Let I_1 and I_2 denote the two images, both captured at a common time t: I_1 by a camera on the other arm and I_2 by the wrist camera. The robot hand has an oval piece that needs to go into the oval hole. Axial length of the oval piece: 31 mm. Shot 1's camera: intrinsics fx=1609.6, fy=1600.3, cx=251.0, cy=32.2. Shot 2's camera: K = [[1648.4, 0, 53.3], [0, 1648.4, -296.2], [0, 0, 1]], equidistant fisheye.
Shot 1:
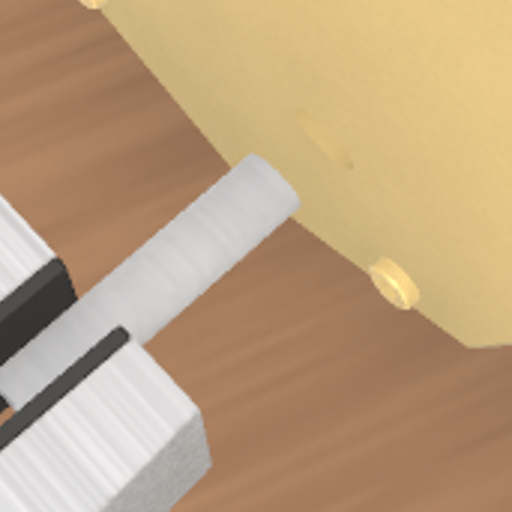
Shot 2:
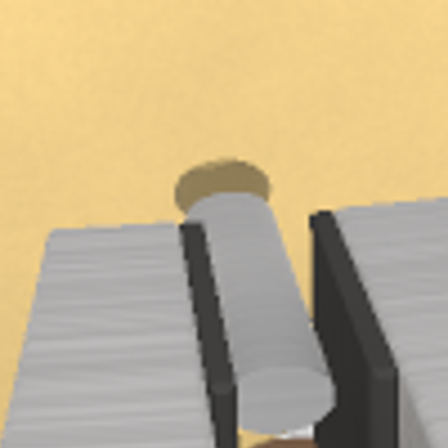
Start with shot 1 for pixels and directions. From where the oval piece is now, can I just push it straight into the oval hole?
Yes. It's lined up and straight, so push it straight in.
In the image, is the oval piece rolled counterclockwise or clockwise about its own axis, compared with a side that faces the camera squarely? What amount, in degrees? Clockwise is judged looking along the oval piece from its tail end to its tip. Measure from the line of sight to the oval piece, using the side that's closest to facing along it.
Counterclockwise, 19°
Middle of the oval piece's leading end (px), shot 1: (275, 179)
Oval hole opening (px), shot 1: (323, 138)
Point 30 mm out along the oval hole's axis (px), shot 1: (79, 346)
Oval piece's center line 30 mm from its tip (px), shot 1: (26, 395)
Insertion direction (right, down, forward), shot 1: [0.74, -0.60, 0.32]
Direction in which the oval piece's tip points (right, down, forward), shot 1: [0.73, -0.60, 0.32]
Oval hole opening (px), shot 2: (222, 192)
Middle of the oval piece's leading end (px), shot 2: (229, 219)
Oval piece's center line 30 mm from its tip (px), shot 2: (275, 390)
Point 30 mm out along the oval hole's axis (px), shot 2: (260, 346)
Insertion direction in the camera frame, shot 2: [0.01, -0.06, 1.00]
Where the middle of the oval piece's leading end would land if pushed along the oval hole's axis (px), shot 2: (222, 192)
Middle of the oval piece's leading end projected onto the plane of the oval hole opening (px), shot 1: (323, 138)
